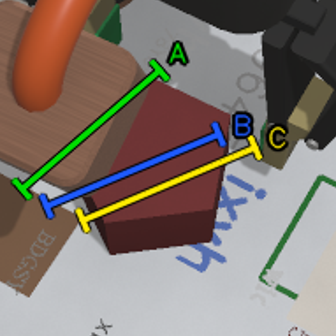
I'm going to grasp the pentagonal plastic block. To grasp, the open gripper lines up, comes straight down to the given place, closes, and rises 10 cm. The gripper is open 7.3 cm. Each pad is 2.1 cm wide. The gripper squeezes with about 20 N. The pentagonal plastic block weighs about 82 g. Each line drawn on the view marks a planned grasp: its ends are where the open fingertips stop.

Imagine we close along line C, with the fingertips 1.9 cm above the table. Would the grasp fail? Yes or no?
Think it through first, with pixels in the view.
Open fingertips: [82, 220] and [255, 147]
Way in: clear.
The fingers overlap it by 1.4 cm from their tips.
Width at the pads: 6.1 cm
Once gripped, the pads press on it about 20° from head-on.
Weight: about 82 g
Center of mass: [151, 167], 1.0 cm horizontally from the middle of where it's gripped
The pads can hold that.
Answer: No
